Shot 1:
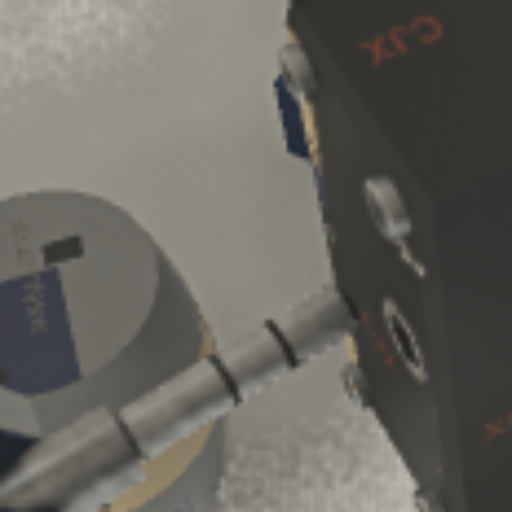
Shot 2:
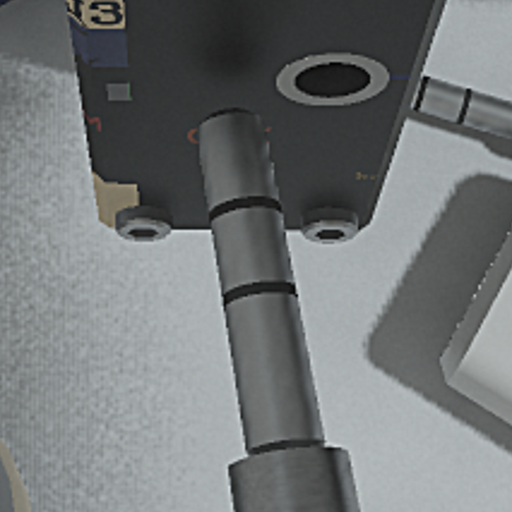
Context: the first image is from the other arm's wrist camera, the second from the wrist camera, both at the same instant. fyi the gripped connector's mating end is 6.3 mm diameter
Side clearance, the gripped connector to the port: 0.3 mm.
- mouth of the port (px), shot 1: [404, 340]
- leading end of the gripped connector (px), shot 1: [348, 303]
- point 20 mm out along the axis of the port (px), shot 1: [242, 417]
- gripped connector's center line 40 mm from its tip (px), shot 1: [43, 490]
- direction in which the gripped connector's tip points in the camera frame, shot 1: [0.82, -0.47, 0.31]
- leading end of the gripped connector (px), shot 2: [228, 118]
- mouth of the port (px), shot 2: [332, 80]
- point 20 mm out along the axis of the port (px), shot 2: [350, 294]
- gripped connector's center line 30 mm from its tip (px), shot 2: [287, 460]
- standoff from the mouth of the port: 2.7 mm
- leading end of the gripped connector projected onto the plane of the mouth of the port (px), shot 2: [227, 92]
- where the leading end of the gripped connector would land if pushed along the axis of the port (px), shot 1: [369, 293]
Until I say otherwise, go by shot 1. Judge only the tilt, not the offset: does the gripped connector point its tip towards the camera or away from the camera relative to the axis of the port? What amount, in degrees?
away, 3 deg
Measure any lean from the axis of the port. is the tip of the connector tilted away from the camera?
yes
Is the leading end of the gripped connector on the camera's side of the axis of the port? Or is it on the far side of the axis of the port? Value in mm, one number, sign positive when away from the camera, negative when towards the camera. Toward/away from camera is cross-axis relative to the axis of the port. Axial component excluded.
7.3
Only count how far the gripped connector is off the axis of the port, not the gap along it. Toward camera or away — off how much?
7.3 mm away from the camera.
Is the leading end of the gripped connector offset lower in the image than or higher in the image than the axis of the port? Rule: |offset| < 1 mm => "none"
higher
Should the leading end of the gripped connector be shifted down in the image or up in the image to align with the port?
down
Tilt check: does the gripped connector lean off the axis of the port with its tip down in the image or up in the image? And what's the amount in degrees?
up, 7 deg
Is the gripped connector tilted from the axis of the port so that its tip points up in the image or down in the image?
up
